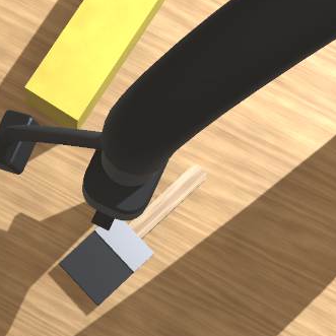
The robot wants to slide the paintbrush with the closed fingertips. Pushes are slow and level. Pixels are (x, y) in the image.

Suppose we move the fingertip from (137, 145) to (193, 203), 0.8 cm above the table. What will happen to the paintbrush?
It slides, and turns clockwise by about 20° (seen from above).
